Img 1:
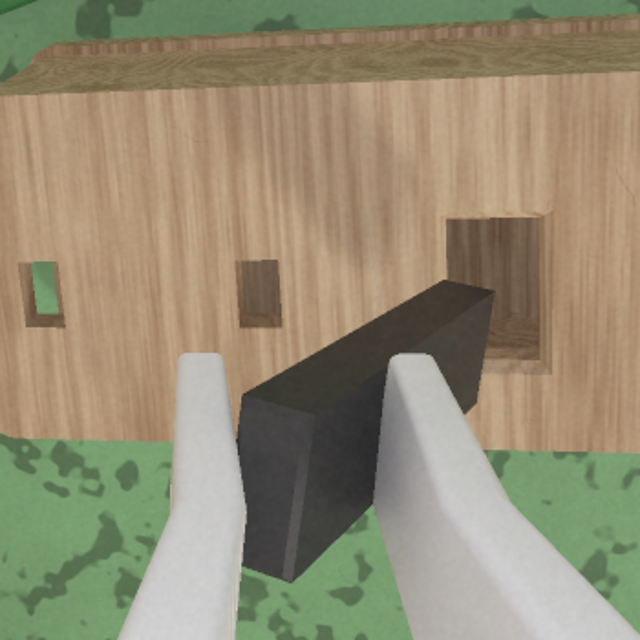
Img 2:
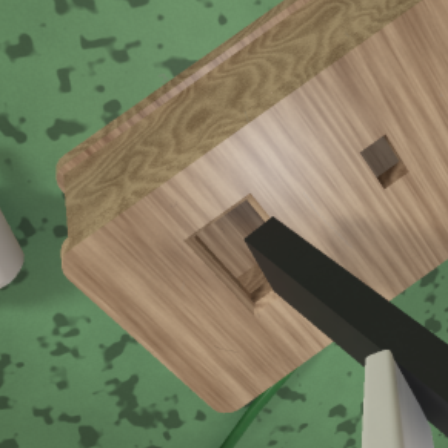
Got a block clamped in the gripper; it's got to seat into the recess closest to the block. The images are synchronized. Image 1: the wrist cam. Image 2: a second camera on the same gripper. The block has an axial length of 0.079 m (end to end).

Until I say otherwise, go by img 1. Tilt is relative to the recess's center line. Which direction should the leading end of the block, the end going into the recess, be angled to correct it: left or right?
left
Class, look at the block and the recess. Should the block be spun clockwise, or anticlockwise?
anticlockwise
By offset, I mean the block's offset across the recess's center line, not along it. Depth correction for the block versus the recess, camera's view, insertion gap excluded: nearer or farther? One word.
nearer
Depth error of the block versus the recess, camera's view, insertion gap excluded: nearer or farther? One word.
farther
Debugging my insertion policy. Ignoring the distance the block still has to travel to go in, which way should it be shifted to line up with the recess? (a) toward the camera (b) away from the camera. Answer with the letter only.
a
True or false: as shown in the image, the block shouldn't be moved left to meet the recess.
True
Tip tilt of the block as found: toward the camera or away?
As found, the tip is tilted 13° away from the camera.
